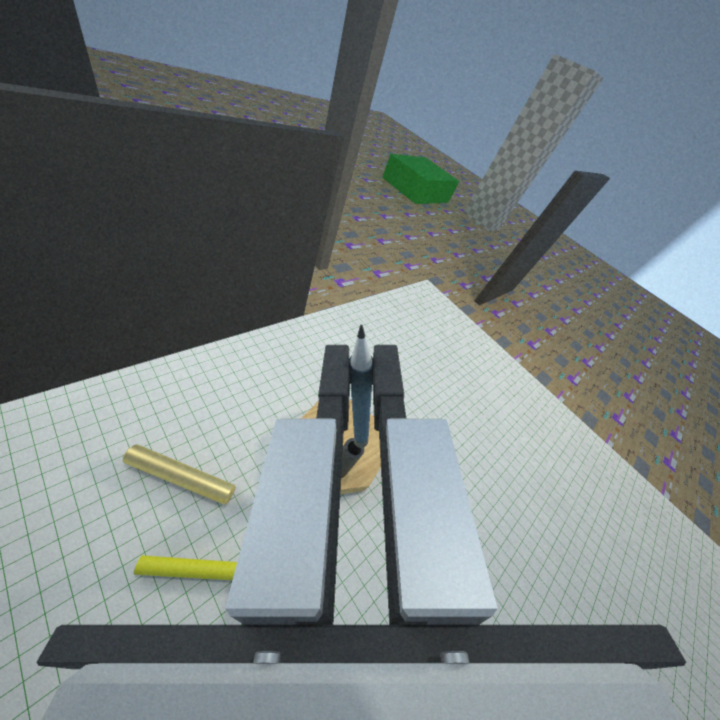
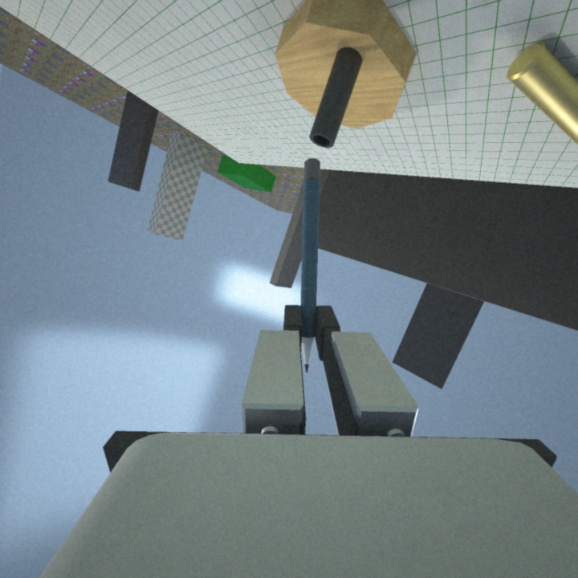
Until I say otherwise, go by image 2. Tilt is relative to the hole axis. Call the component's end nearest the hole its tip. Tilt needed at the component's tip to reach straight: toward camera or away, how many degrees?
Toward, 8.4°
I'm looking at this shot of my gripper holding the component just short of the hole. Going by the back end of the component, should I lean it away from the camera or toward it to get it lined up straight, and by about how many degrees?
Away from the camera, 8.4°
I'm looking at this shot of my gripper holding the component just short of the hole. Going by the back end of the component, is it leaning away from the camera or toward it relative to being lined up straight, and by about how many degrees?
Toward the camera, 8.4°
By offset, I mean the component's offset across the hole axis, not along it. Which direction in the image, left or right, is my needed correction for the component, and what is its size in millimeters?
Right, 1 mm
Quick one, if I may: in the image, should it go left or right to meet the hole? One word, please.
right
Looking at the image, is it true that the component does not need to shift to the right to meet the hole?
No
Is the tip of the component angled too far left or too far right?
Too far left
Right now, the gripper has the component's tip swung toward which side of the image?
Left
